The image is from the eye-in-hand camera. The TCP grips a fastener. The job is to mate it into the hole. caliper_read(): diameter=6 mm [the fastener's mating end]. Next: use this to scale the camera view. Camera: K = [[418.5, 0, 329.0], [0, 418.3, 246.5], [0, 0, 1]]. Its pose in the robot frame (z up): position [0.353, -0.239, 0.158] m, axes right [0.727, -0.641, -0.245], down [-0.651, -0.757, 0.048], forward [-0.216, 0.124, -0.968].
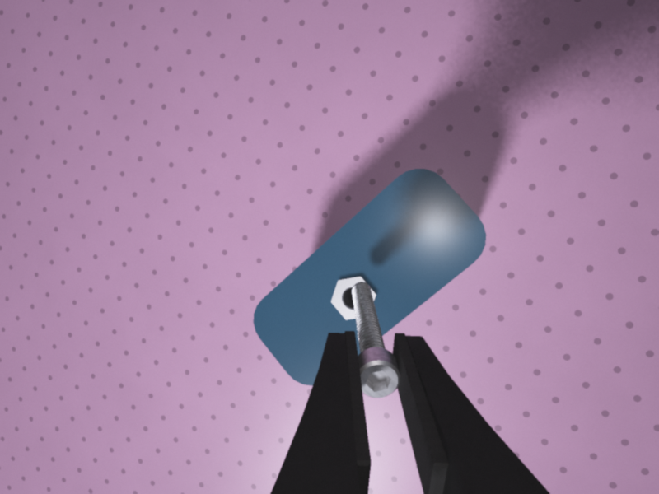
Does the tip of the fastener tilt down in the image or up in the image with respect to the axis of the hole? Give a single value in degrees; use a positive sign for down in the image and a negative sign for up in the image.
-16
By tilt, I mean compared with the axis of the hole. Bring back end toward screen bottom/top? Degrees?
Toward screen top, 16°
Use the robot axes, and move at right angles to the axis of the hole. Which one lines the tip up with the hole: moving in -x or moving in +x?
-x
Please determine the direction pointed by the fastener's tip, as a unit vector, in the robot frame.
[0.00, 0.36, -0.93]
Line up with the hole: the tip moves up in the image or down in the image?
down
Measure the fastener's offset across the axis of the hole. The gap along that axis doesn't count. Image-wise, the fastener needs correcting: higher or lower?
Lower
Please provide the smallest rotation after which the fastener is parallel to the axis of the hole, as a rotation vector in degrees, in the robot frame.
[-21, 0, 0]
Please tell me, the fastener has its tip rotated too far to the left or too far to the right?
Too far to the left.
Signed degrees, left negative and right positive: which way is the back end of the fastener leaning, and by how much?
+14°
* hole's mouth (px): [353, 298]
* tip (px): [361, 289]
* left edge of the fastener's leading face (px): [352, 290]
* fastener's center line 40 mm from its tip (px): [375, 365]
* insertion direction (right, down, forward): [0.24, -0.05, 0.97]
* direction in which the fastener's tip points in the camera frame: [-0.01, -0.32, 0.95]
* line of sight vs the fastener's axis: 25°
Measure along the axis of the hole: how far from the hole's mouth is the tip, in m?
Hard to tell from nearly end-on: probably 0.0000 to 0.0150 m. A side view would help.
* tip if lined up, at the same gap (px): [346, 304]
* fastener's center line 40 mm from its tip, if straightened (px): [329, 317]
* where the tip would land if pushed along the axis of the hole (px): [366, 285]
